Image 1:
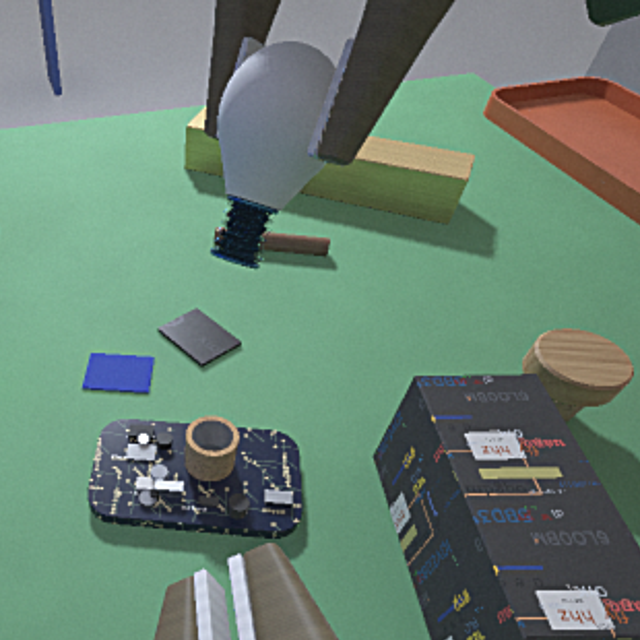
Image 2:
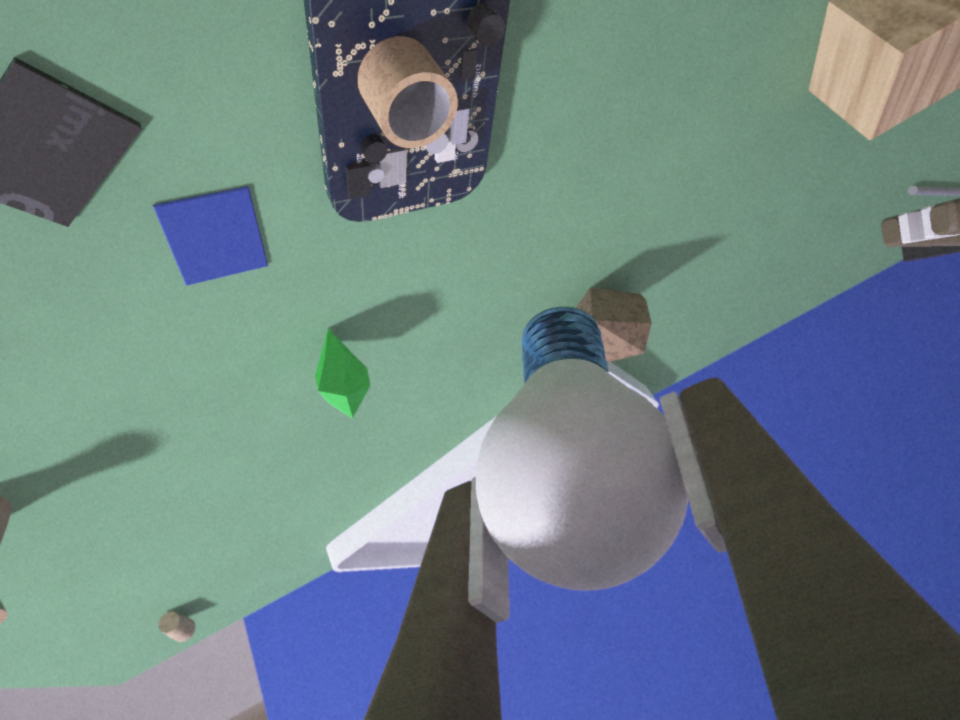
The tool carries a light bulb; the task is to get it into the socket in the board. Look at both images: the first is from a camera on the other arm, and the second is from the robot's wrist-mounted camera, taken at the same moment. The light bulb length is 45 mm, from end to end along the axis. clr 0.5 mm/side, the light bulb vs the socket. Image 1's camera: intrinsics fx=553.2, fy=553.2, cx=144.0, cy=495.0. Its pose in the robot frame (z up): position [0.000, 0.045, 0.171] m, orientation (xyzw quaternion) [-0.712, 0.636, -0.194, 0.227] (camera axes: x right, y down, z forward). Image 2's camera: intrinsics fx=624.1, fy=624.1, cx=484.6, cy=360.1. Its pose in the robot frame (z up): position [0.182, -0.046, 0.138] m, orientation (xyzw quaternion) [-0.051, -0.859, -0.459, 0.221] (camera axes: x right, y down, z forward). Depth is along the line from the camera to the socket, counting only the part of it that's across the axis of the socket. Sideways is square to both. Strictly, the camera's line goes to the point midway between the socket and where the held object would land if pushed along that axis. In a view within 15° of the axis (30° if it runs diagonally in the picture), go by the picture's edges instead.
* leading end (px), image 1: (234, 261)
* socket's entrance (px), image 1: (212, 435)
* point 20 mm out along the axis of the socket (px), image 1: (218, 395)
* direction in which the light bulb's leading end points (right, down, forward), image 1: [-0.26, 0.84, 0.48]
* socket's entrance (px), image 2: (419, 112)
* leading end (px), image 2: (560, 336)
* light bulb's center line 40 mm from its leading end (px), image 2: (587, 535)
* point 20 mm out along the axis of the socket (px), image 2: (455, 166)
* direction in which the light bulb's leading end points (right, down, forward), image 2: [0.01, -0.66, 0.75]
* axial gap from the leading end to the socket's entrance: 67 mm
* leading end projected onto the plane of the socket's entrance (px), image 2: (416, 114)
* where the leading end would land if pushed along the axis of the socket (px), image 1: (211, 433)
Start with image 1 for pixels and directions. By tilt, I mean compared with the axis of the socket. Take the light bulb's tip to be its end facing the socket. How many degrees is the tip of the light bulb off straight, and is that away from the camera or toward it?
28°, toward the camera
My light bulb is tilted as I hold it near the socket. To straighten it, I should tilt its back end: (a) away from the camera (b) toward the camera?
b
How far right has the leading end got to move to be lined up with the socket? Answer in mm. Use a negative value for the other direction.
1
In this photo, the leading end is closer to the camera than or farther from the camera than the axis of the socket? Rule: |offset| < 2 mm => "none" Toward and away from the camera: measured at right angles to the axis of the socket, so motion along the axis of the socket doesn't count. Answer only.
none
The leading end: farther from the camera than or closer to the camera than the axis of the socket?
farther
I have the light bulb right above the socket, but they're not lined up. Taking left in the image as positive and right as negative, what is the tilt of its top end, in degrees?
-12°
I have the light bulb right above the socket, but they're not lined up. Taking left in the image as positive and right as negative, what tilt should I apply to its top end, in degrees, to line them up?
12°
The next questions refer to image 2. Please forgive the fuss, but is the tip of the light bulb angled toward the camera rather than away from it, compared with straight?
No
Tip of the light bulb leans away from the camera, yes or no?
Yes
